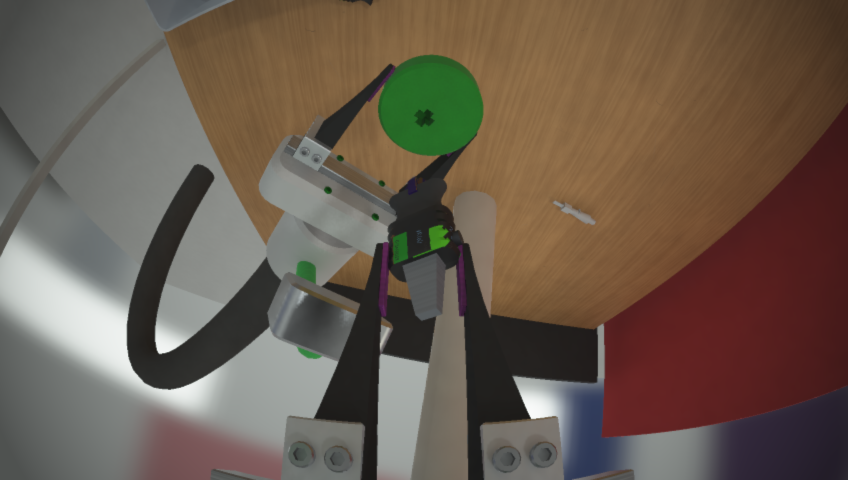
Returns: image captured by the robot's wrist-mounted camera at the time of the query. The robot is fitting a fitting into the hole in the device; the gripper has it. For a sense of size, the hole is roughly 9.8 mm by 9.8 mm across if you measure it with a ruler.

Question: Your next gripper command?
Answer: Tilt the fitting's back end 5.6° to the left, pivoting on its leading end. Roll it 24.6° anticlockwise, as seen from its back end. Shift the fitting 1.5 mm to the right and 2.5 mm nearer to the camera. Then slide it straight in.

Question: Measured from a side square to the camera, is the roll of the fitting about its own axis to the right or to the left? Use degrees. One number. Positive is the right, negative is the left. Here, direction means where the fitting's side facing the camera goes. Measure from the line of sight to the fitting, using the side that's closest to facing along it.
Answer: -22.9

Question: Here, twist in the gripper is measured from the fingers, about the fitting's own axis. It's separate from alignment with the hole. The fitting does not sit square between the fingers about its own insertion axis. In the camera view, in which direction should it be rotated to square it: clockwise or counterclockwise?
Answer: Clockwise

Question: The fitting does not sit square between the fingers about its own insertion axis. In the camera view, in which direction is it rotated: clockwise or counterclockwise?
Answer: Counterclockwise

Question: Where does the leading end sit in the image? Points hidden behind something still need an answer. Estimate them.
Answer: x=416, y=181

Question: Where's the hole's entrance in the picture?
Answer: x=424, y=118

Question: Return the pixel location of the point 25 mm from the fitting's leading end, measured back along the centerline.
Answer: x=420, y=226

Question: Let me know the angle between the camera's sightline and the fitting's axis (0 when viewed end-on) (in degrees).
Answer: 36.8

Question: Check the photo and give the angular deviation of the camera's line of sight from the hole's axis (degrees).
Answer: 26.8

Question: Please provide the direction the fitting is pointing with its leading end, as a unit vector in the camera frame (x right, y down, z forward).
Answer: [-0.07, -0.72, 0.69]

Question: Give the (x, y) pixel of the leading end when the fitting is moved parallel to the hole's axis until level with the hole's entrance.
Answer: x=420, y=122

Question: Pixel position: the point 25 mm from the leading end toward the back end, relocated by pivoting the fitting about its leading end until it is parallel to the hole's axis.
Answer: x=413, y=227

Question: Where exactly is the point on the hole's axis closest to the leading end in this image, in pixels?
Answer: x=420, y=176
